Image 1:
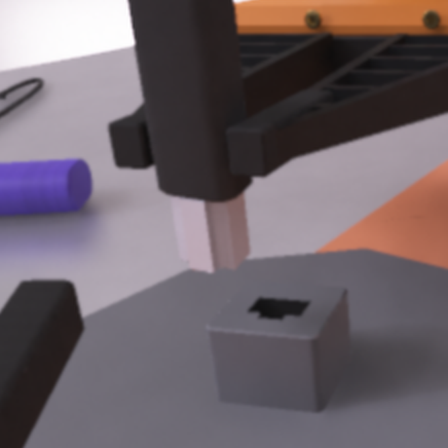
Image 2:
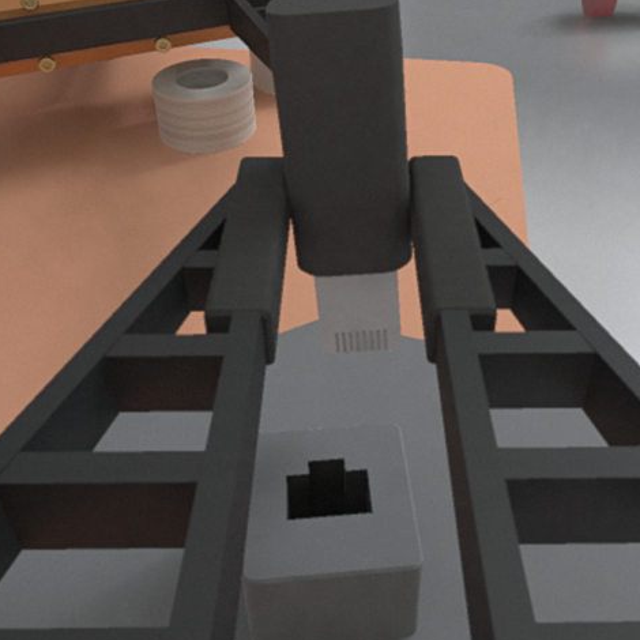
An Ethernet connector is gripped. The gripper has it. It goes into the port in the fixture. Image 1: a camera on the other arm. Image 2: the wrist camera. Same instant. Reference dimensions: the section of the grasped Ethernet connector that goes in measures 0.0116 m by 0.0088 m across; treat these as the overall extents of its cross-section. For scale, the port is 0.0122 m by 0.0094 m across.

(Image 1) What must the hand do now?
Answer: Swing the Ethernet connector's top 7 deg away from the camera, pivoting on its tip. Roll it 5 deg counterclockwise, as seen from its top. Move the Ethernet connector 11.5 mm right and 9.7 mm away from the camera. Then guide it straight in.
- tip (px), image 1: (215, 257)
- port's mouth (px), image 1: (279, 306)
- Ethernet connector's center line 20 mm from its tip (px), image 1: (202, 161)
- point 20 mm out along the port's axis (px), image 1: (270, 219)
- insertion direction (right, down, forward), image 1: [0.04, 0.90, 0.43]
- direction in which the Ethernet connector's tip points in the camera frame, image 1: [0.01, 0.84, 0.55]
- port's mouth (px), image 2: (328, 493)
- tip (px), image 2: (362, 338)
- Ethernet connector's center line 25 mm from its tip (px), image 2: (349, 191)
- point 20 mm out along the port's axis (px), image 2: (325, 400)
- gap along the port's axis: 16.9 mm
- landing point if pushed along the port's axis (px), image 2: (361, 414)
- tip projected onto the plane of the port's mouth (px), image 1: (226, 334)
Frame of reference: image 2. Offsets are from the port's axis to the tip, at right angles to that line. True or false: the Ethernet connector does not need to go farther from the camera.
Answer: True
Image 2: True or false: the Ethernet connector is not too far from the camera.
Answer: False
